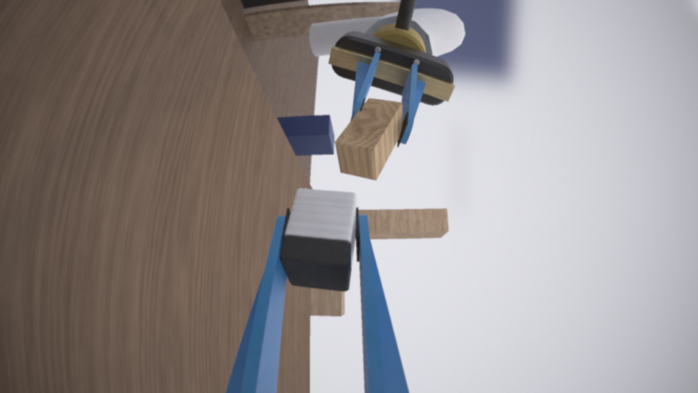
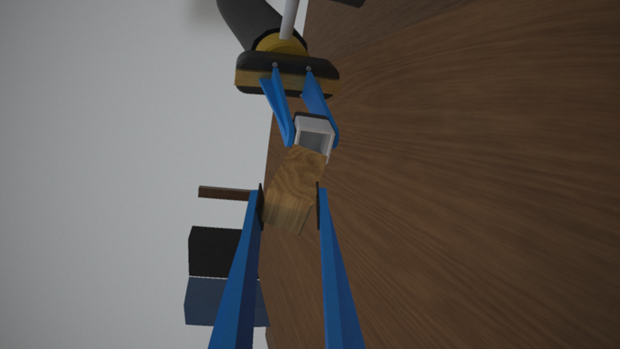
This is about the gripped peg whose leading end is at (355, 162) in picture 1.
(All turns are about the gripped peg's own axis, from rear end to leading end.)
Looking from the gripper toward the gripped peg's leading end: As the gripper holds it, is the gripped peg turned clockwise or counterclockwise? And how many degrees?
19.3 degrees clockwise
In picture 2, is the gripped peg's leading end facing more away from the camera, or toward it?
Away
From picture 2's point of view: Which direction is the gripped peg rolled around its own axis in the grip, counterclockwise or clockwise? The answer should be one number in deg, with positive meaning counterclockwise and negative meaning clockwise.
-19.3
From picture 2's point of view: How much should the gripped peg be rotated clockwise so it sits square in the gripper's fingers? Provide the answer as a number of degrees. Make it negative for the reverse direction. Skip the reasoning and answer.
-19.3
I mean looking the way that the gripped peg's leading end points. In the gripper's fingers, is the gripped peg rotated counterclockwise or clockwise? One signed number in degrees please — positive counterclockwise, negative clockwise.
-19.3
